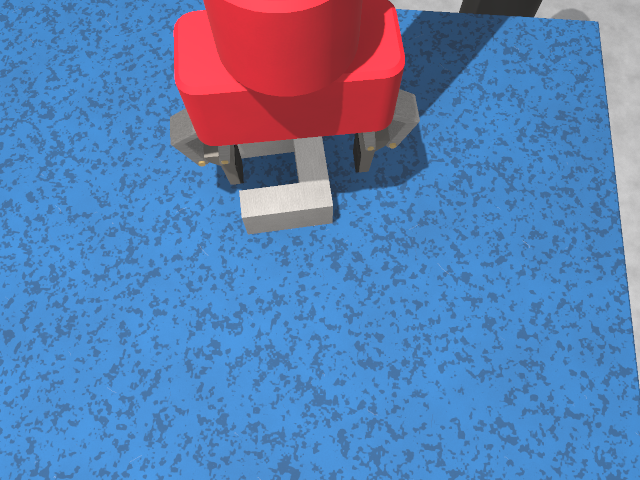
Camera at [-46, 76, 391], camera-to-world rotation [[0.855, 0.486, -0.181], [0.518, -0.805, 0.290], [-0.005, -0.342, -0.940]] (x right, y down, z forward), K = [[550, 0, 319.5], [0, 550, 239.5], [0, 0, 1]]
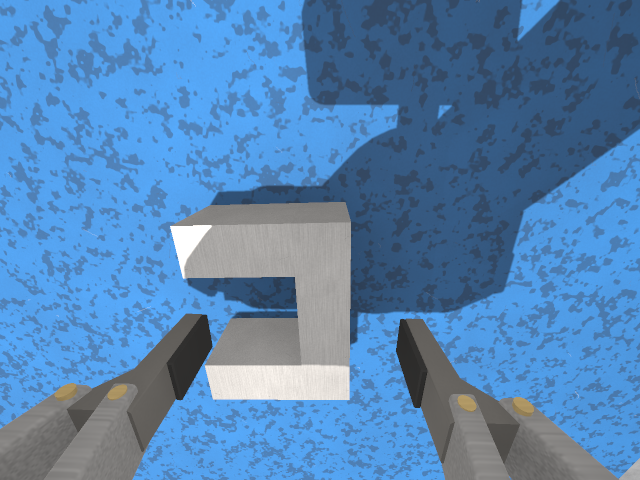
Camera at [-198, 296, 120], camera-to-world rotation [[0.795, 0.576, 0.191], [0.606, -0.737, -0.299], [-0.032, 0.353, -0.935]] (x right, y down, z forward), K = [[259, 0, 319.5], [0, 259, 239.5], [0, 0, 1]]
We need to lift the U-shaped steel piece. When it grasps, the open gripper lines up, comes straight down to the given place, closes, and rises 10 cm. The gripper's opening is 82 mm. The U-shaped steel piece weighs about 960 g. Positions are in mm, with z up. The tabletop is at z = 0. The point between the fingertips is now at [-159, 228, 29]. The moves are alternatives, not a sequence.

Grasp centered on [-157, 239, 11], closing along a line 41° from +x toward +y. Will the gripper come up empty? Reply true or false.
false

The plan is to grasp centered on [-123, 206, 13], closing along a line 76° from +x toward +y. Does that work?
No.

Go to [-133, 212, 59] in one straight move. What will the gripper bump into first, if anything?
Nothing

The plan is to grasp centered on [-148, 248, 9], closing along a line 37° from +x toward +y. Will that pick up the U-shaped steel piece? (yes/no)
yes

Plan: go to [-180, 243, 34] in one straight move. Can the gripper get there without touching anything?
Yes.

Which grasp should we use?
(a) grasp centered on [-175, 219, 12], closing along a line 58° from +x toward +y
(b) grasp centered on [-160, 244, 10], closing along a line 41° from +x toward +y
(b)
